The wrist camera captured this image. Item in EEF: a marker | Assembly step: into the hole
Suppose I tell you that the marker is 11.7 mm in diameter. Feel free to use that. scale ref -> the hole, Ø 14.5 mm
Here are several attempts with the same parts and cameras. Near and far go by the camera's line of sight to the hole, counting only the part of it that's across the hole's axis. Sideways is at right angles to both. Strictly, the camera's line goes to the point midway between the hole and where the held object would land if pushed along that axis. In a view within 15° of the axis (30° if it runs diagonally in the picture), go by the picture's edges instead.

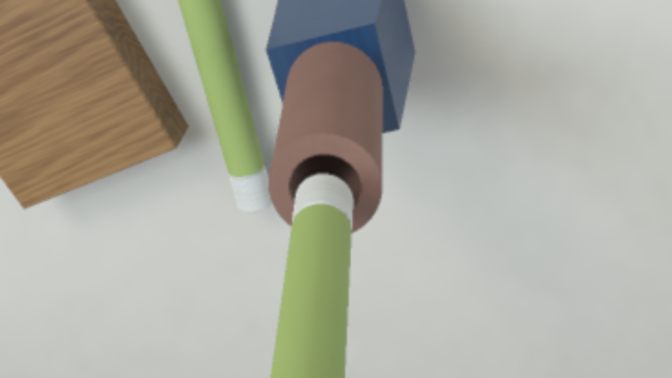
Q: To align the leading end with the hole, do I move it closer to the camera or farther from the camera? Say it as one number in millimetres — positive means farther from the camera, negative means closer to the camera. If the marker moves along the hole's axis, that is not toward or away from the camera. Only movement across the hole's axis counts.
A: 0.0
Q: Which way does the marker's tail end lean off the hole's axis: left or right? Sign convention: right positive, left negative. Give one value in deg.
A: 0
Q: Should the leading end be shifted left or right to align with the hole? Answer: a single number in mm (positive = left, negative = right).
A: 0.0

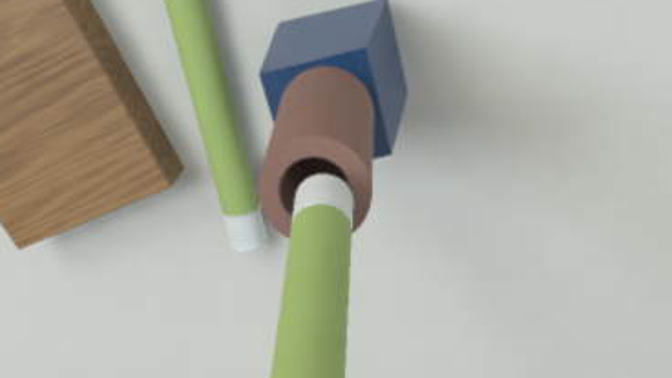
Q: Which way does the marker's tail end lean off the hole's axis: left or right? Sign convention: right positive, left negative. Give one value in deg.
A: 1
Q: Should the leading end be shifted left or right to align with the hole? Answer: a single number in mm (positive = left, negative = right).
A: 2.1

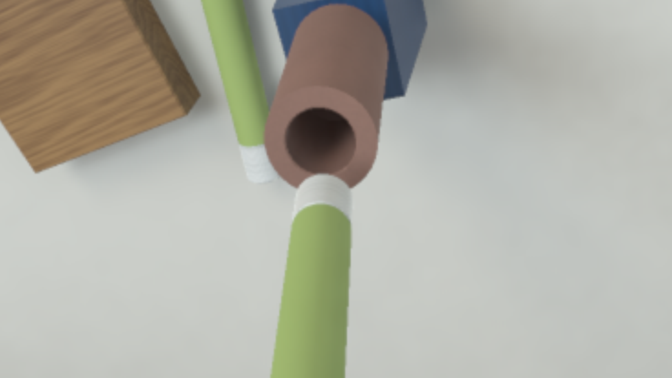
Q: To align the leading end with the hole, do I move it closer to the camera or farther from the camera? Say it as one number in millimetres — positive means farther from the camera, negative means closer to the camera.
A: -6.9
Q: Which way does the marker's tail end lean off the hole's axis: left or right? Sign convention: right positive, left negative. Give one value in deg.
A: 3
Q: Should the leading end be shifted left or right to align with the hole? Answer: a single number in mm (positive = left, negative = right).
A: 3.0

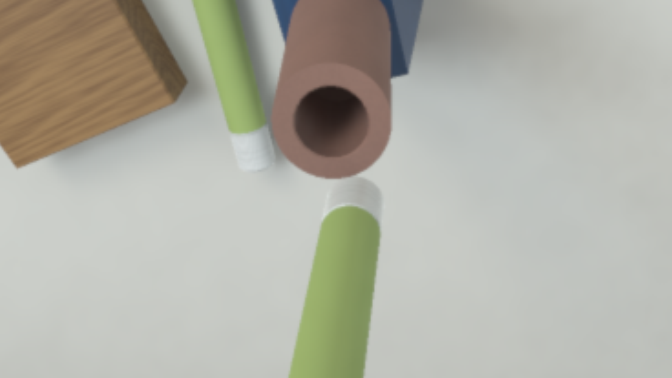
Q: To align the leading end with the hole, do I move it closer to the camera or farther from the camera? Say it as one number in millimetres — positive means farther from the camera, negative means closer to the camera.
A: -14.5
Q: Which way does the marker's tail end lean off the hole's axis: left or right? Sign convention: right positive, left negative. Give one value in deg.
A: -3
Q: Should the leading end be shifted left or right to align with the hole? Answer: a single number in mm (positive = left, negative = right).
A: 5.8

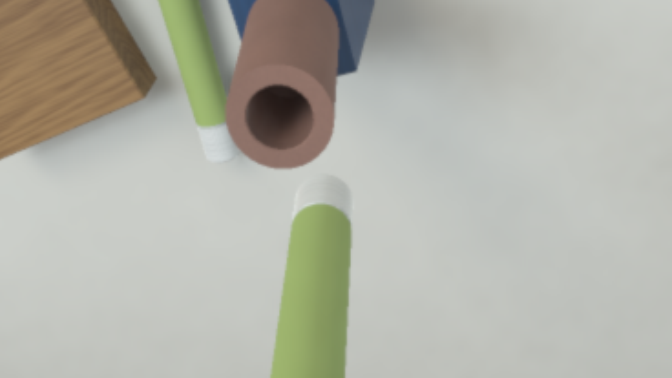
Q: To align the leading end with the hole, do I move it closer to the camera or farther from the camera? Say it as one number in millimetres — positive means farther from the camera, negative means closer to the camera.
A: -5.0
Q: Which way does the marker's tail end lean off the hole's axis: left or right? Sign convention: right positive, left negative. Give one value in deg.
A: -1
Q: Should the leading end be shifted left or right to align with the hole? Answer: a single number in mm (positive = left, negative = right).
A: 10.9

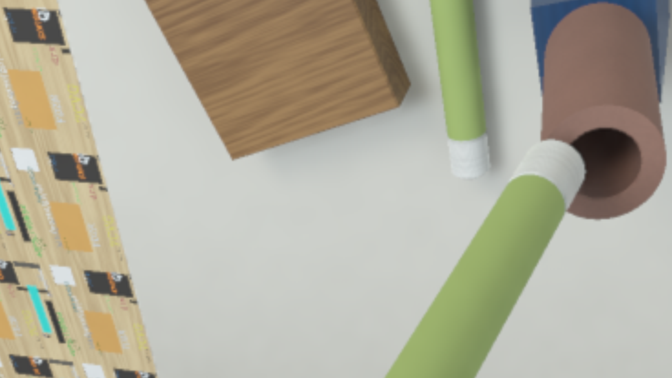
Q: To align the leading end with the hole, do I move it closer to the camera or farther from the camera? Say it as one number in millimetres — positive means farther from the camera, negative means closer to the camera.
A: 1.9
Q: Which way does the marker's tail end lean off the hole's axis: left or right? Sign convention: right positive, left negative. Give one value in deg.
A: -17
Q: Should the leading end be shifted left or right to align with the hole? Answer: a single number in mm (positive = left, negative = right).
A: -8.5

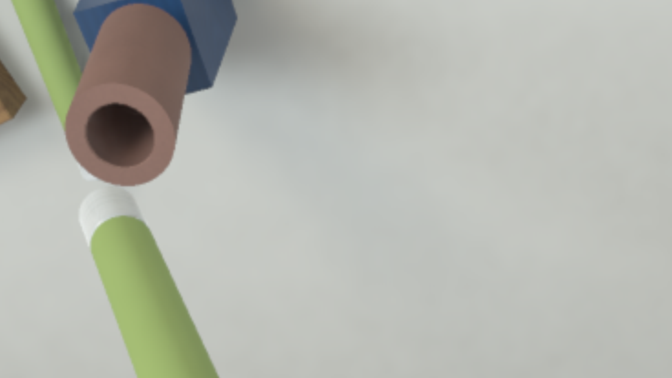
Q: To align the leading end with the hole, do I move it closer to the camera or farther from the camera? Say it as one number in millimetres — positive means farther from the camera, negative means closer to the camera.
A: -1.0
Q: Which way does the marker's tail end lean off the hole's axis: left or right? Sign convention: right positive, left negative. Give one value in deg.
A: 17
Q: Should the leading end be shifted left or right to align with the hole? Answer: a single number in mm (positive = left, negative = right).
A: 1.7

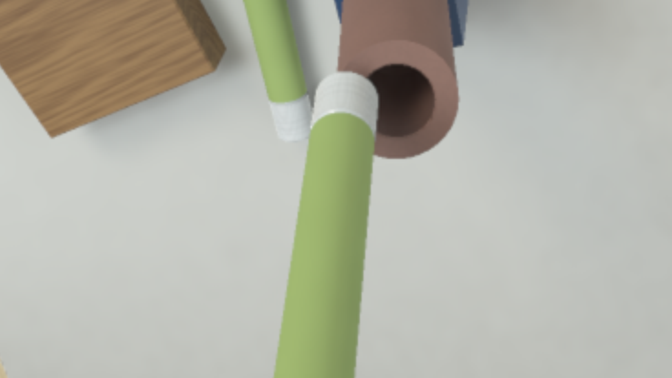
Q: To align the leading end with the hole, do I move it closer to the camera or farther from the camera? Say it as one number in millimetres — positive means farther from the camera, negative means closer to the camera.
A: 1.8
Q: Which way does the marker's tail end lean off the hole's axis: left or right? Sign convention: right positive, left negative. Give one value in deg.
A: -2
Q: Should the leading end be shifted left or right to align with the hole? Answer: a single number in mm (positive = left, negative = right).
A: -9.4
